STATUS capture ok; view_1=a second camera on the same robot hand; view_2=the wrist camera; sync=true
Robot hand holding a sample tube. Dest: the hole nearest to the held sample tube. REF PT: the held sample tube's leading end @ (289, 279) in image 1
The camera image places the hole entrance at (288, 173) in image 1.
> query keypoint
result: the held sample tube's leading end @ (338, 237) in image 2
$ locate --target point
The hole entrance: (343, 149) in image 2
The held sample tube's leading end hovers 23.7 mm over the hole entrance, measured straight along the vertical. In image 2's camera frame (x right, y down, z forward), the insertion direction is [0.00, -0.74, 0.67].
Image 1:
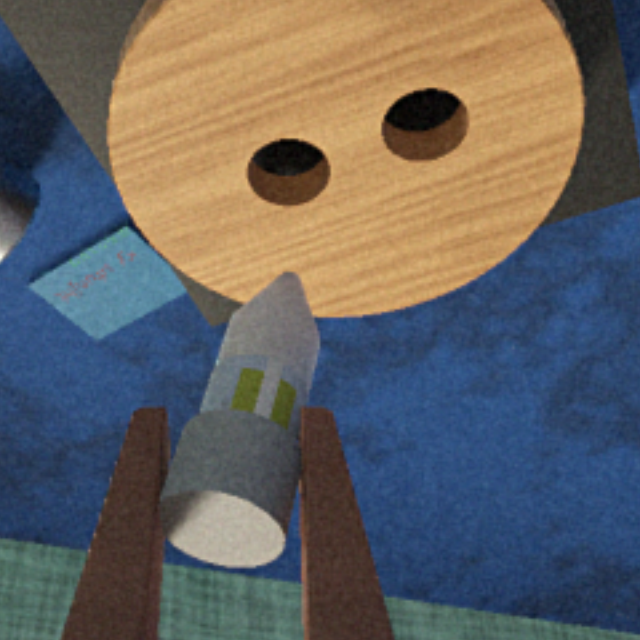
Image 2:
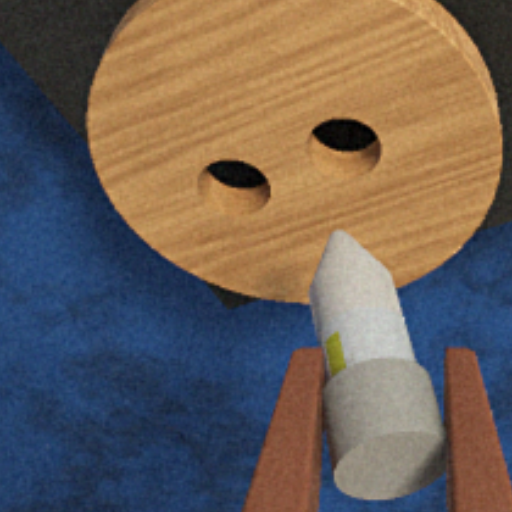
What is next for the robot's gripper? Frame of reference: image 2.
Swing the sample tube's rear end 12 degrees left, pivoting on its tip. Move the sample tube 1 mm away from the camera. Then slide it straight in.
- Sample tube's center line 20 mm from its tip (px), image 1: (261, 381)
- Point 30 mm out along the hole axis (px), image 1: (292, 307)
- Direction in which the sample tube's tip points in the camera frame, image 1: [0.21, -0.73, 0.65]
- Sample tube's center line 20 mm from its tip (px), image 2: (360, 331)
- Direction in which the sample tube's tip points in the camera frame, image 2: [-0.21, -0.73, 0.65]
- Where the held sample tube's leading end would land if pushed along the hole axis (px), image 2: (345, 146)
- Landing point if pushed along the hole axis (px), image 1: (286, 176)
